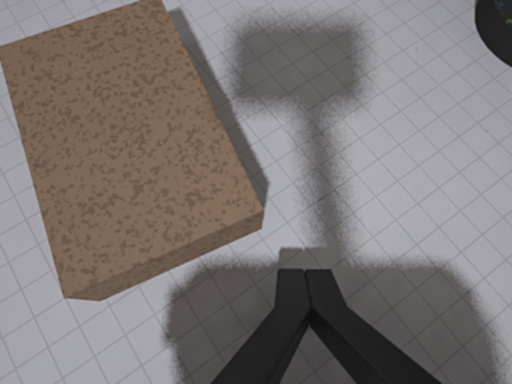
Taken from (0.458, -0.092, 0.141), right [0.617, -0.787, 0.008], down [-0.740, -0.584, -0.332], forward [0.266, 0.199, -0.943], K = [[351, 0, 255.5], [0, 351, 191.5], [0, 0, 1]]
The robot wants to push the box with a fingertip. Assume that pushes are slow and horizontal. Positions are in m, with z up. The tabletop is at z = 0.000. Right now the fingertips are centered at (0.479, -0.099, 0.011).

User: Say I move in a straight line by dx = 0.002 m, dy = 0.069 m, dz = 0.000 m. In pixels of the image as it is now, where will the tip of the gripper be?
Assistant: (167, 167)

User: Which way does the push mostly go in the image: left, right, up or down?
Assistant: left

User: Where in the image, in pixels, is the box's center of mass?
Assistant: (131, 139)

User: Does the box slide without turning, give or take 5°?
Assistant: Yes.
